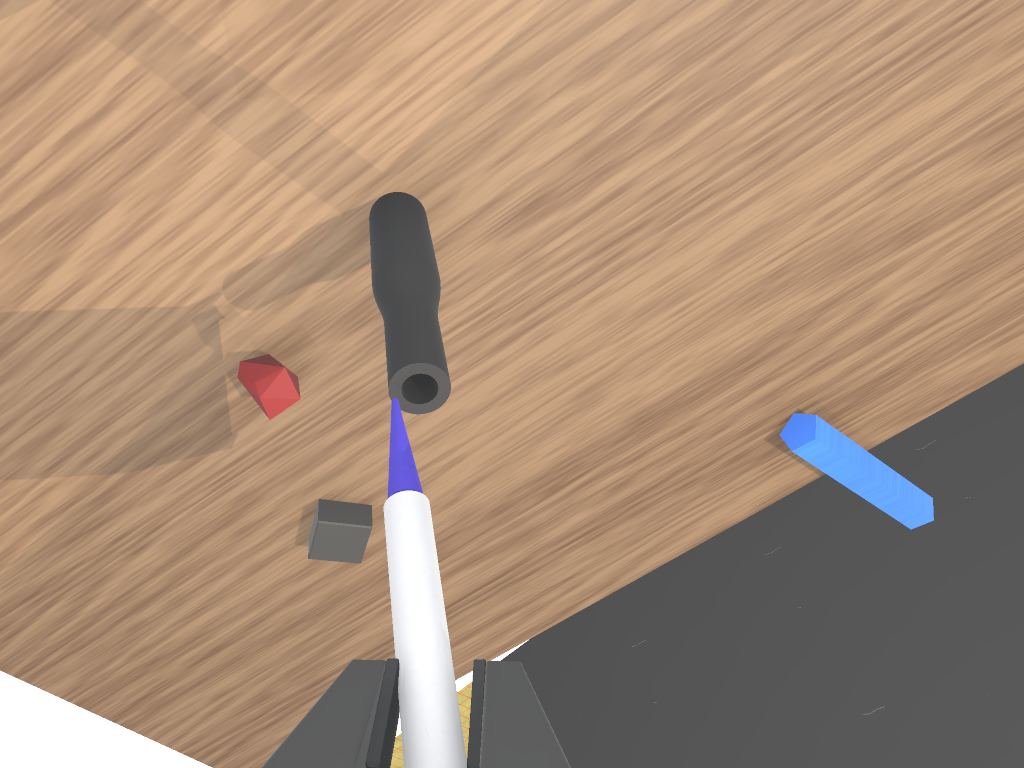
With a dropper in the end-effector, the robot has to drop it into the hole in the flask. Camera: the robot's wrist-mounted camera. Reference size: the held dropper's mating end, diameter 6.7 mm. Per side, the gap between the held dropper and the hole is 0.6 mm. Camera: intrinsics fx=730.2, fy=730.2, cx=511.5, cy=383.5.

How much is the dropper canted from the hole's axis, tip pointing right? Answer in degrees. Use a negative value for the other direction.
-1

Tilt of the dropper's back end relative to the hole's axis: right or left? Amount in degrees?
Right, 1°

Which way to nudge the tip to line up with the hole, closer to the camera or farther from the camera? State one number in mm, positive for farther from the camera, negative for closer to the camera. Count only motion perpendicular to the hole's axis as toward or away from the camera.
0.3

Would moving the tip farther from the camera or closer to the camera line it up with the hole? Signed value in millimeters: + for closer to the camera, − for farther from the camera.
-0.3

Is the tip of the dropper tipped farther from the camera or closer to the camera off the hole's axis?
Closer

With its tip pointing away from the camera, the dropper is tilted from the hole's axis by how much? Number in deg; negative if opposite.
-5
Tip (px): (394, 400)
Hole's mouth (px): (419, 389)
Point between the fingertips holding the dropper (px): (437, 678)
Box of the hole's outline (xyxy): [401, 373, 438, 404]
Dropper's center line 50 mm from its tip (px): (417, 603)
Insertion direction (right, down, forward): [-0.17, -0.56, 0.81]
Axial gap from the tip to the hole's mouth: 3.6 mm
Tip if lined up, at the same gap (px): (421, 398)
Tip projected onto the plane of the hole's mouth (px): (394, 390)
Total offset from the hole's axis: 5.5 mm
